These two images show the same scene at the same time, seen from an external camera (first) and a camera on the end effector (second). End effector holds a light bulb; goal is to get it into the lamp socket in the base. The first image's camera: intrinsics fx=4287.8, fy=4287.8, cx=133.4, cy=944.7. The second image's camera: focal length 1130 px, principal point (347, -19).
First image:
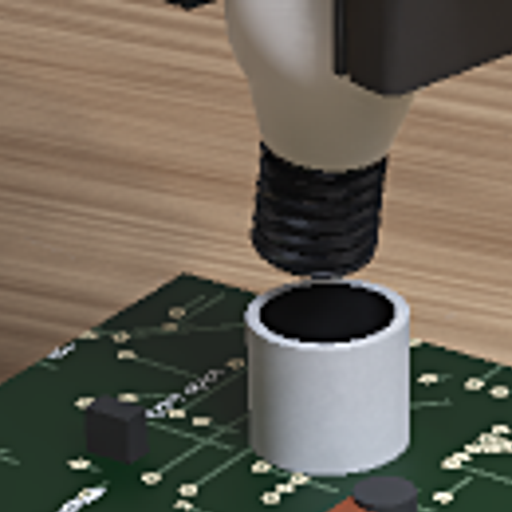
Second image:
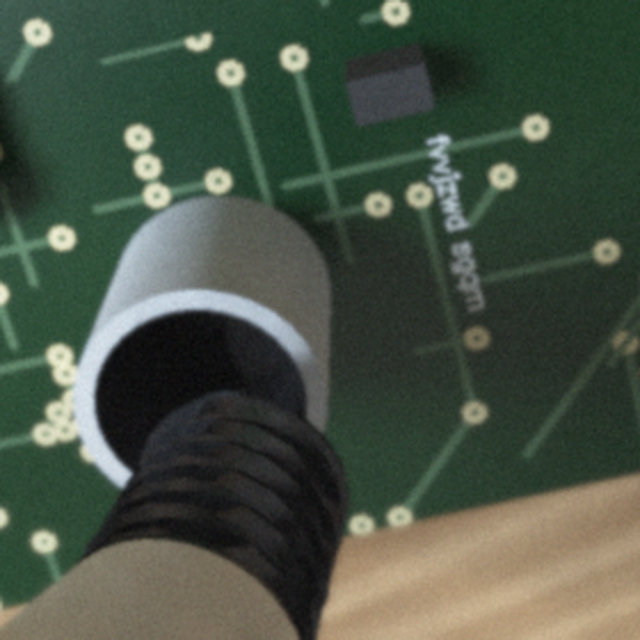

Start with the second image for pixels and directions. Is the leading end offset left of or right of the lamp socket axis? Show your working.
Leading end at (248, 482), lamp socket at (200, 405)
Gap along the axis ≈ 6.2 mm
Pushed straight in, it lands at (255, 422)
Its miss has a component of 57.3 px right
Scale that way ≈ 14.4 px/mm
Offset = 57.3 / 14.4 = 4.0 mm
So: right
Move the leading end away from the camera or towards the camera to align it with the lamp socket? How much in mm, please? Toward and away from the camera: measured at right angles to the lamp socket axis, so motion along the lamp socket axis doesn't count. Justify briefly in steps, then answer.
The second image: leading end at (248, 482), lamp socket at (200, 405)
The first image: leading end at (313, 245), lamp socket at (327, 313)
Let g be the gap along the axis, d the offset away from the second image's camera, and s the offset to the right in the second image
s ≈ 4.0 mm
In the second image it looks 4.0 mm out along the axis: 0.57 g + 0.82 d - 0.03 s = 4.0
In the first image it looks 7.2 mm out along the axis: 0.9 g + 0.22 d + 0.37 s = 7.2
Solving: g = 6.2 mm, d = 0.7 mm
So: towards, 0.7 mm
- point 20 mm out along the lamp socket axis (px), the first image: (324, 140)
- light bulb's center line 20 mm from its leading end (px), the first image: (331, 85)
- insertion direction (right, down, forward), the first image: [0.04, 0.83, 0.56]
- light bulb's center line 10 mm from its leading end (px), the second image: (199, 598)
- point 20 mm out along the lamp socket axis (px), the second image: (152, 636)
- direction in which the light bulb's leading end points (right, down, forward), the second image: [0.19, -0.23, 0.96]
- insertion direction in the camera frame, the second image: [0.00, -0.24, 0.97]
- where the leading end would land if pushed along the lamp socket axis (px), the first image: (314, 298)
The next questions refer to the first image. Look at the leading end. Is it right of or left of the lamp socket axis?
left
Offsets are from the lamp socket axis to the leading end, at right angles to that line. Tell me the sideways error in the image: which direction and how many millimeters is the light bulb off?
Left, 1.4 mm
